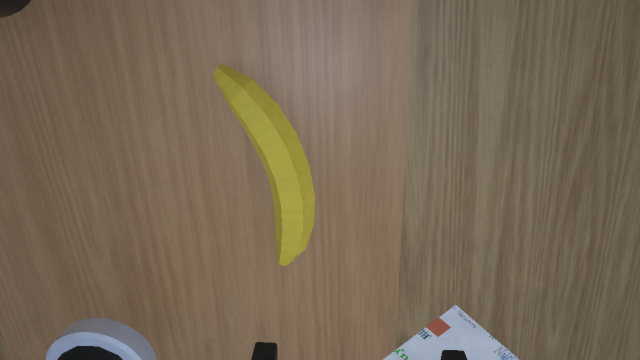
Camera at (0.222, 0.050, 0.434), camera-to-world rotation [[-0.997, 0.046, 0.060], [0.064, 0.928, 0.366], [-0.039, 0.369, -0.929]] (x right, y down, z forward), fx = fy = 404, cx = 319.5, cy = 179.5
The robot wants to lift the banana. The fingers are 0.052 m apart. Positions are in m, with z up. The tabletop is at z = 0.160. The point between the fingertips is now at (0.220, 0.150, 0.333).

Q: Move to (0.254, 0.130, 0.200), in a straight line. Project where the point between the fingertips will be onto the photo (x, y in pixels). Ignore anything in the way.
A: (290, 164)

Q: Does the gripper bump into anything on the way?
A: No.

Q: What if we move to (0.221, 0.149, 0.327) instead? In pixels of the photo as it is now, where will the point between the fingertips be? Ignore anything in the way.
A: (353, 337)

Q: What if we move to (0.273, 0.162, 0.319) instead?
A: (215, 354)
